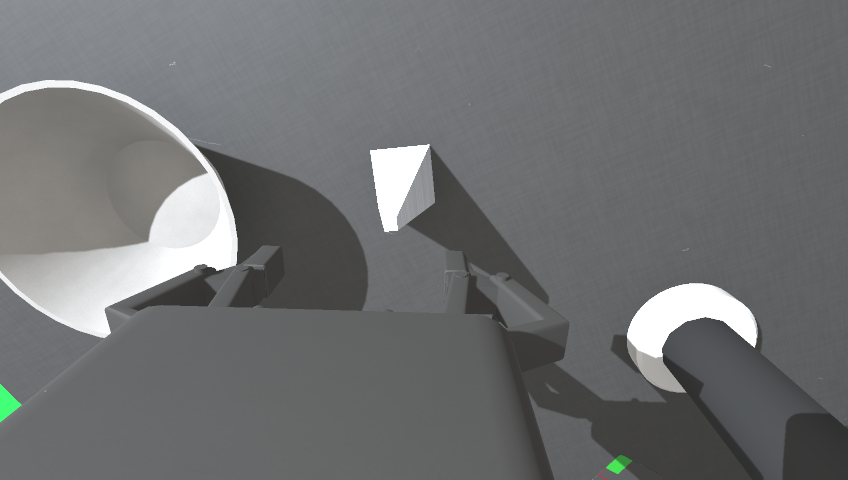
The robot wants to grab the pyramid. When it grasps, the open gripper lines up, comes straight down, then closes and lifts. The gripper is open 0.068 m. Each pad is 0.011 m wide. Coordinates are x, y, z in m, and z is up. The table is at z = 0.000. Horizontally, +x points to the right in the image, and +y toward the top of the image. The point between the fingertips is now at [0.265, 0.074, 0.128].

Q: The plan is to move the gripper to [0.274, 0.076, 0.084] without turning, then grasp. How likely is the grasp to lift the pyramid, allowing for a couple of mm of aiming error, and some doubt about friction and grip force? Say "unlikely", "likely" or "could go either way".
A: likely
